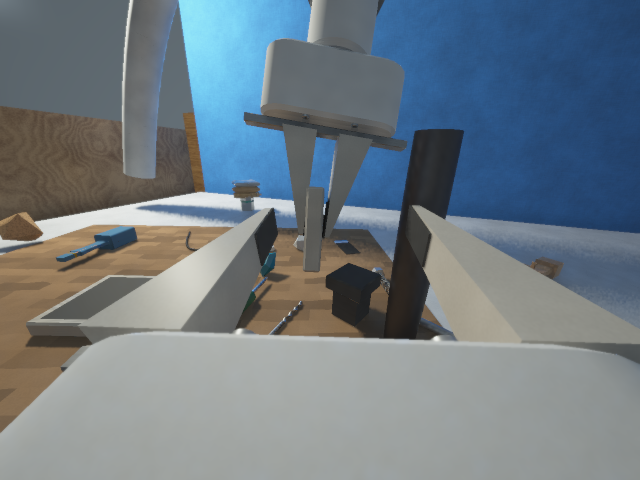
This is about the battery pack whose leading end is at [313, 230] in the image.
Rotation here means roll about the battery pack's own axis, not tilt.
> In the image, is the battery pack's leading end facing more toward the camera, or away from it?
Toward
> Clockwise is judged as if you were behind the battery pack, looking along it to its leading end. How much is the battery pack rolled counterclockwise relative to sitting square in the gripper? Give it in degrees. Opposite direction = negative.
-5
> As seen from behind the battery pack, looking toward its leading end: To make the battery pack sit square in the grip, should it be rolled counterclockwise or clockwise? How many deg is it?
Counterclockwise, 5°
